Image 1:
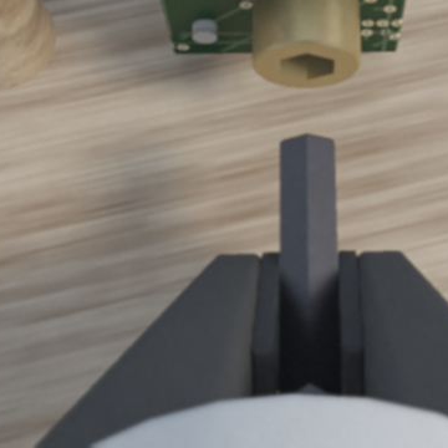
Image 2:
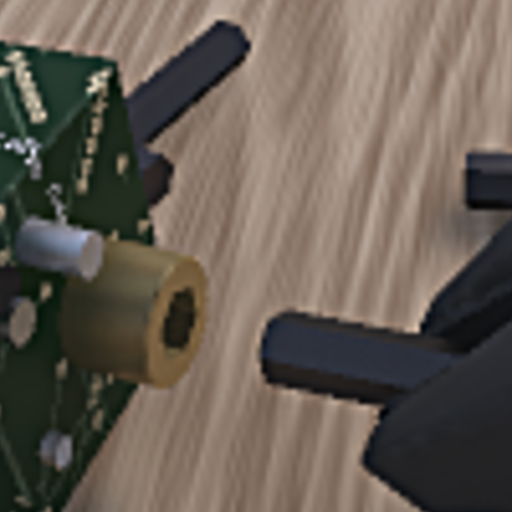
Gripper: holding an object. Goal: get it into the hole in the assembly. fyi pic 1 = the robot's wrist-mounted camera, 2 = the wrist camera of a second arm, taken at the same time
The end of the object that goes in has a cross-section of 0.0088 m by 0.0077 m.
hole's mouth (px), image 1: (306, 67)
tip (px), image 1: (307, 144)
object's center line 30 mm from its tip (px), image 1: (310, 367)
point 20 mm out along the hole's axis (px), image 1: (308, 199)
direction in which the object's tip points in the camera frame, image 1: [-0.02, -0.85, 0.53]
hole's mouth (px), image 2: (179, 323)
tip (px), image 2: (272, 345)
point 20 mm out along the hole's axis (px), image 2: (337, 361)
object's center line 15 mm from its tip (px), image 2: (395, 370)
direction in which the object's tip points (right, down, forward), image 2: [-0.97, -0.17, 0.18]
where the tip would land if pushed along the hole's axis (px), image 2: (179, 323)
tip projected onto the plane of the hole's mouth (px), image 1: (306, 66)
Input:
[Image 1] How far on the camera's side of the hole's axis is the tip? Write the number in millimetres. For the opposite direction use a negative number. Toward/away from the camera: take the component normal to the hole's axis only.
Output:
0
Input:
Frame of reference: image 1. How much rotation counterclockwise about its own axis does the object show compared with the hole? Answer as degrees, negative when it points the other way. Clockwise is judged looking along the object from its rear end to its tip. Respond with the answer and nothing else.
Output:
+2
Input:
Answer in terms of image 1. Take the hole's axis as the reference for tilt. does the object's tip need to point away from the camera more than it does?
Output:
no
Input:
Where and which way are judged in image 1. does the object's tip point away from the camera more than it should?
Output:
yes
